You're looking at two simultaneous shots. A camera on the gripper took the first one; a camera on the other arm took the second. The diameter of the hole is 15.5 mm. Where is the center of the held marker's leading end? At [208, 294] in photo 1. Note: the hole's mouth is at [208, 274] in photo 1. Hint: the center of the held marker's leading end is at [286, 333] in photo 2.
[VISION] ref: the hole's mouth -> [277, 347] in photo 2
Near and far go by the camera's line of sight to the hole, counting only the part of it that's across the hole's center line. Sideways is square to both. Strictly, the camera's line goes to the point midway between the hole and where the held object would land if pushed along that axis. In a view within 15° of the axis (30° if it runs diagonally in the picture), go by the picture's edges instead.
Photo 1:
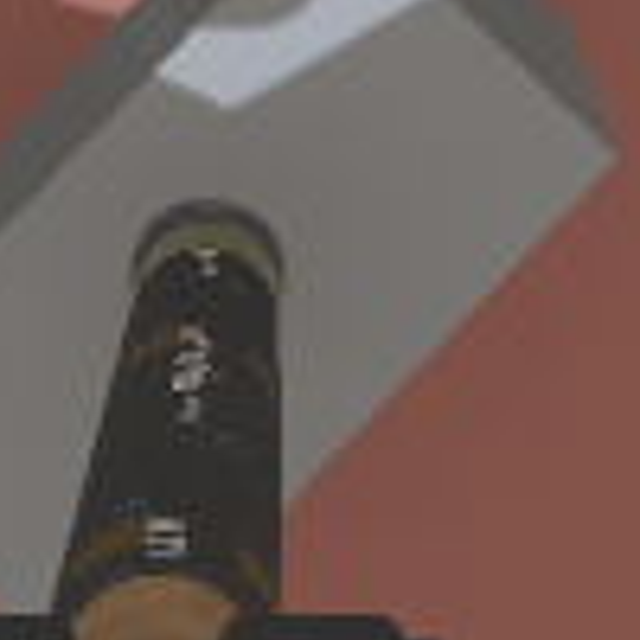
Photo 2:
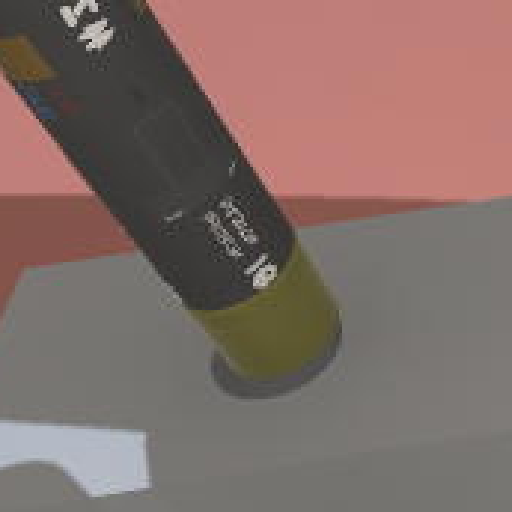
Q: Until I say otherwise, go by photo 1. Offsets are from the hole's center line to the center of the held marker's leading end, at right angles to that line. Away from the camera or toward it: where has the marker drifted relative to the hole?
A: Away from it
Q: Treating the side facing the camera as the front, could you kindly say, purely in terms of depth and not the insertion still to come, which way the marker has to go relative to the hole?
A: Toward the front
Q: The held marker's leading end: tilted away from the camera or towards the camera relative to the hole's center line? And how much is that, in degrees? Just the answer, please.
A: Away, 9°
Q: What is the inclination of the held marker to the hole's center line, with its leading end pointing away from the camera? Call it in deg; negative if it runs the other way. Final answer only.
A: 9
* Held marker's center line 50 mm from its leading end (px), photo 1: [192, 420]
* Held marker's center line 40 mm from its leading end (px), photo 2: [120, 100]
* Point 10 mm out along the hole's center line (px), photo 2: [253, 289]
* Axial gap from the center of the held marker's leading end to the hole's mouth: 1.1 mm
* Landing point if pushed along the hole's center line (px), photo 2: [288, 339]
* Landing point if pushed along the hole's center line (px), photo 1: [208, 290]
